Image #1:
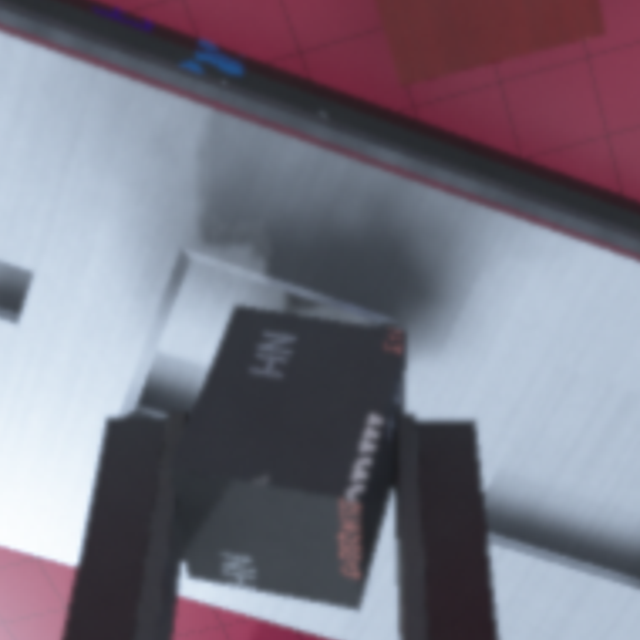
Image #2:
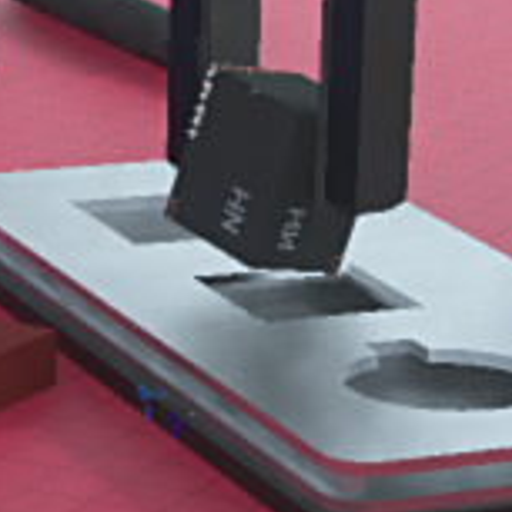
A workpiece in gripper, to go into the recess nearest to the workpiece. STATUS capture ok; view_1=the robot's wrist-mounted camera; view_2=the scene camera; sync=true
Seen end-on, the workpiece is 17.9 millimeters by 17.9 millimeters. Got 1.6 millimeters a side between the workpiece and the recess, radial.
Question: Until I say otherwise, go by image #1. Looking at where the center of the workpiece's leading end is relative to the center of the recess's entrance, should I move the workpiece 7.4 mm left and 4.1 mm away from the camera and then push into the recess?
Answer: Not yet. Tilt the workpiece's rear end 11 deg right and 13 deg towards the camera, pivoting on its leading end. Twist it 21 deg clockwise, as seen from its rear end. Then make that move, and guide it straight in.
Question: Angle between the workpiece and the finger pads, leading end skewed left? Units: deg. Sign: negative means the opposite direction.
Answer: -13
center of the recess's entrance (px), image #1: (253, 372)
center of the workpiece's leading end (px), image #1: (322, 377)
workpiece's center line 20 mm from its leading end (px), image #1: (272, 527)
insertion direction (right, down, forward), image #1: [0.01, -0.58, 0.81]
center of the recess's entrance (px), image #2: (307, 291)
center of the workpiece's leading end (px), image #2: (250, 245)
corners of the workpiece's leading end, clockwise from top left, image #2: (162, 215), (252, 222), (338, 274), (249, 269)
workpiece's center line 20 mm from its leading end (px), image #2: (296, 105)
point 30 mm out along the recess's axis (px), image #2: (312, 70)
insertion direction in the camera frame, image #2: [-0.04, 0.88, 0.48]
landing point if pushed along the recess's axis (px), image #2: (250, 284)
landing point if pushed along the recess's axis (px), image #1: (324, 347)
